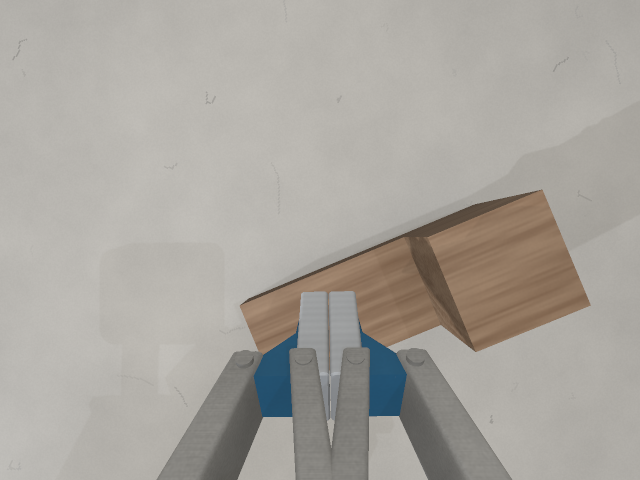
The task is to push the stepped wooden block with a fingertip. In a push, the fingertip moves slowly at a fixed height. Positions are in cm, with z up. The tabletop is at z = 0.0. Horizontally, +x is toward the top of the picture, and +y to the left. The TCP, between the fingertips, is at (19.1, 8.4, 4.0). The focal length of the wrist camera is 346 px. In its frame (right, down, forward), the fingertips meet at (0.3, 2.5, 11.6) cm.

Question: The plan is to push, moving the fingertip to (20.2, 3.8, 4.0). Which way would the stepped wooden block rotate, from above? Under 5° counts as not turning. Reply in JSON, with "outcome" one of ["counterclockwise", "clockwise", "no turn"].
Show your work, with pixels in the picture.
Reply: The push goes from (328, 314) to (467, 284).
In the picture, it goes mostly right.
The center of mass is at (418, 284). Projected to the push's height, it's at (435, 293).
The push's line passes through the center of mass.
Pushing right, through the center of mass, slides it with almost no turn.
Answer: {"outcome": "no turn"}

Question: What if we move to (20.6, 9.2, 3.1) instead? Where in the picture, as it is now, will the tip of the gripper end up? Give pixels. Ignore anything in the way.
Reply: (305, 268)
